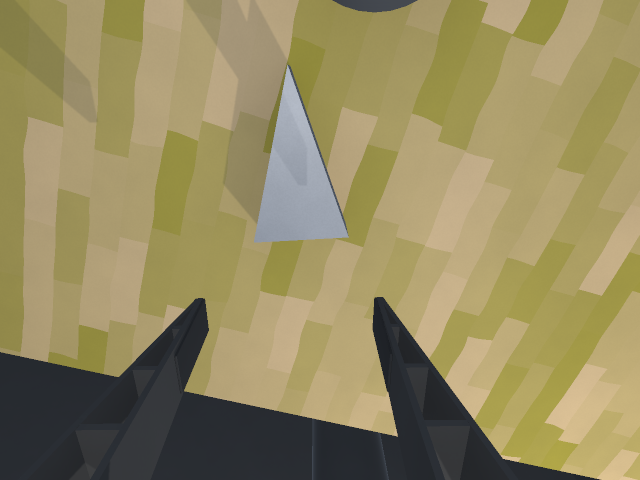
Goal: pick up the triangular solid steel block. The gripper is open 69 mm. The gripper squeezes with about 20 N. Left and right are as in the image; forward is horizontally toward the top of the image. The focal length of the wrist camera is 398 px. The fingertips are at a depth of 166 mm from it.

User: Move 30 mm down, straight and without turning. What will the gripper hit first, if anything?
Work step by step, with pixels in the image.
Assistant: Path of the gripper's tip: (290, 313) to (293, 279)
Height above the table: 65 mm to 35 mm
Nothing is in the way.
Answer: Nothing

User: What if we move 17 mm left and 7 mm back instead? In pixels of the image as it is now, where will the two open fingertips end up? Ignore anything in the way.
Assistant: (168, 328) and (332, 327)

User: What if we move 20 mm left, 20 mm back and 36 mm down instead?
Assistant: (190, 309) and (323, 309)
